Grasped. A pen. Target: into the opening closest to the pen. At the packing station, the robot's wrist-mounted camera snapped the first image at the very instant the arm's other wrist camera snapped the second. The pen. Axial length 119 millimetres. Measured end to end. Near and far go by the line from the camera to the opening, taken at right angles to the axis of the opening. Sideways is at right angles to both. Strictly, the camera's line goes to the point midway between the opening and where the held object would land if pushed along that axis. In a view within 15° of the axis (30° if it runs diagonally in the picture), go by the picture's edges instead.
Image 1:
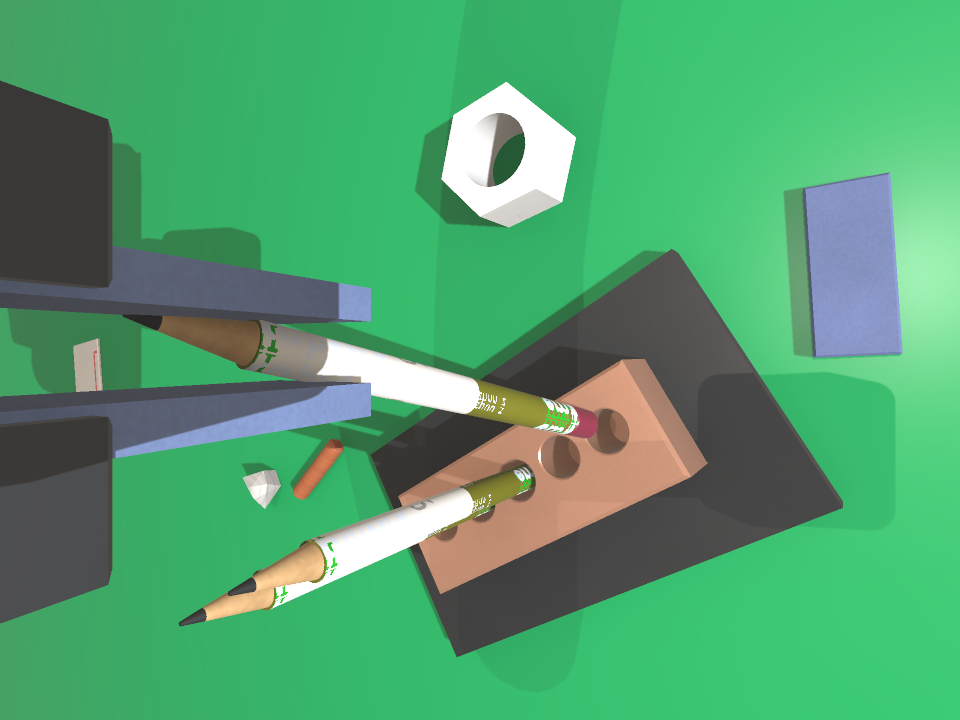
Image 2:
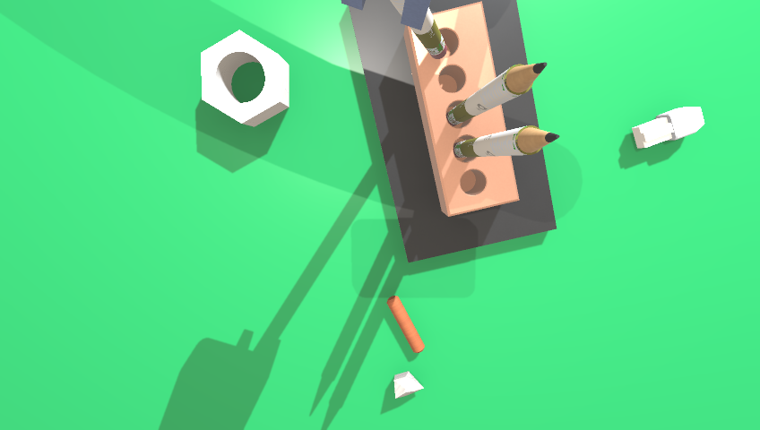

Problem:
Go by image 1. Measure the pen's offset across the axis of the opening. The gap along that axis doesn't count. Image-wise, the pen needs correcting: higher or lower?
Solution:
Lower
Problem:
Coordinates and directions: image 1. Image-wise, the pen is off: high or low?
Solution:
High
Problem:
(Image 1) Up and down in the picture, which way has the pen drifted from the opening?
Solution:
Up
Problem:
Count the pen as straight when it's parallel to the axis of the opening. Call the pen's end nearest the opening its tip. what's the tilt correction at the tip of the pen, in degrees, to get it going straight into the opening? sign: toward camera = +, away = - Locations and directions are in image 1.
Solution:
-4°
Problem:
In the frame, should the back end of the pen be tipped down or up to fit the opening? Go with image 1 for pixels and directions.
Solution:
down
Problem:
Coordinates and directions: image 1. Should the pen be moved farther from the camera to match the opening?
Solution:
No
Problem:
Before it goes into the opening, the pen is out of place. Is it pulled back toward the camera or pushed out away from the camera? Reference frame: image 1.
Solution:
Pushed out
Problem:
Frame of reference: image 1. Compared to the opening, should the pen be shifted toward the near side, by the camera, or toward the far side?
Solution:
Toward the near side, 3.8 mm.
